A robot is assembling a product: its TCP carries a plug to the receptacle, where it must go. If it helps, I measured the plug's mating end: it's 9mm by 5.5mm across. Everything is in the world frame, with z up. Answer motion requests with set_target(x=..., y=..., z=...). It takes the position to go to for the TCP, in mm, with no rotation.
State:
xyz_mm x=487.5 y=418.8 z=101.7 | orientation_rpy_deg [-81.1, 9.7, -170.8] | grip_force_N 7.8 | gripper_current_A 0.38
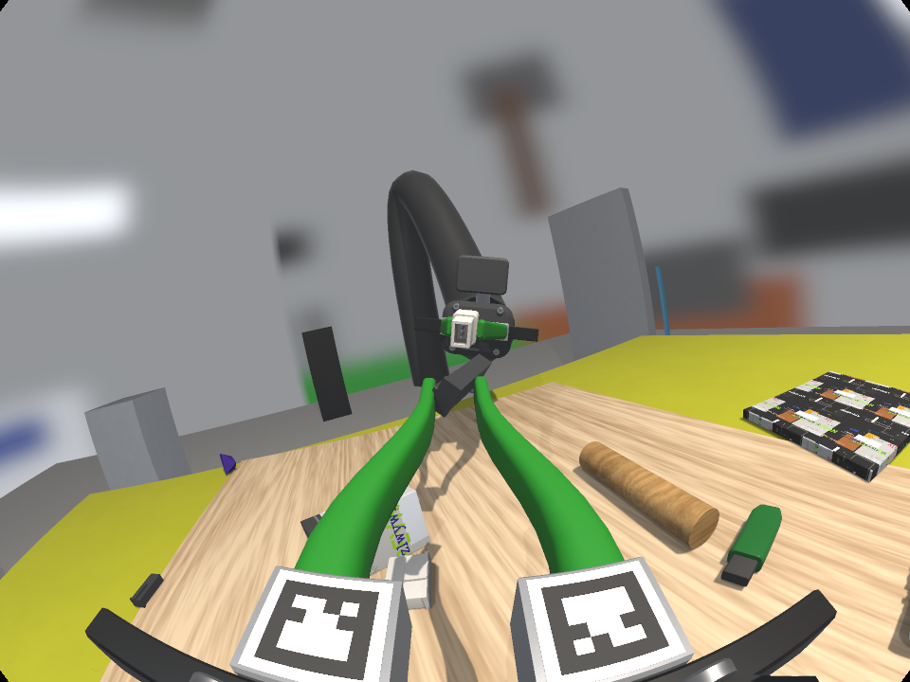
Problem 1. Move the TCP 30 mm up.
set_target(x=487.5, y=418.8, z=131.7)
